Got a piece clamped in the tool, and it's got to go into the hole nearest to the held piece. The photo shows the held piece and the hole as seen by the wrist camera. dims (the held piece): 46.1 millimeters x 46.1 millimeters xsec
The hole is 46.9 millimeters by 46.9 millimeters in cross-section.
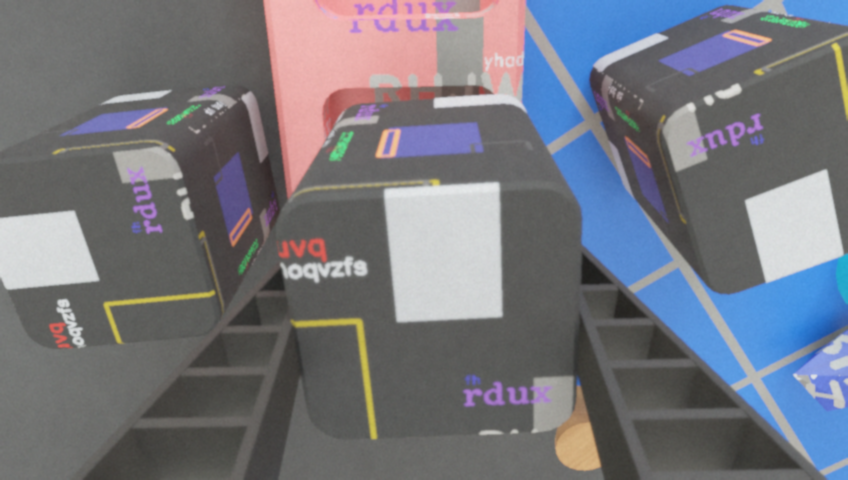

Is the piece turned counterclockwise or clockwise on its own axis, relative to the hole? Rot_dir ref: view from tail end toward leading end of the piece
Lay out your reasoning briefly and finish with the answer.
Across its leading end, its midline runs from (349, 194) to (523, 183)
Matched to the hole, that would run from (349, 190) to (523, 187)
So it's rolled about 2° counterclockwise
Answer: counterclockwise
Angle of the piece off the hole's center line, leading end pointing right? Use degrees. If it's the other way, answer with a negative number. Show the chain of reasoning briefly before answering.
Leading end at (435, 189)
50 mm back along its center line: (435, 280)
If it were straight, that would be at (438, 283)
The difference has a component of 3.4 px left
At about 5.5 px/mm, that's 3.4 / 5.5 = 0.6 mm
Its tail end leans asin(0.6 / 50) = 1° that way, so its leading end points right
Answer: +1
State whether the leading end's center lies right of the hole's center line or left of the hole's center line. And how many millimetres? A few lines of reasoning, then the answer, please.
Leading end at (435, 189), hole at (413, 172)
Gap along the axis ≈ 13.6 mm
Pushed straight in, it lands at (435, 171)
Its miss has a component of 22.3 px right
Scale that way ≈ 3.65 px/mm
Offset = 22.3 / 3.65 = 6.1 mm
Answer: 6.1 mm right
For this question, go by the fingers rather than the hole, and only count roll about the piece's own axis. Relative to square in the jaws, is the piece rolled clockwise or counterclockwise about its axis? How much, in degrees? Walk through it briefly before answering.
Across its leading end, its midline runs from (349, 194) to (523, 183)
Square in the fingers, that would run from (349, 190) to (523, 187)
So it's rolled about 2° counterclockwise
Answer: 2° counterclockwise
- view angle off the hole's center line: 19°
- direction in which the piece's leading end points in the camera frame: [0.01, -0.40, 0.92]
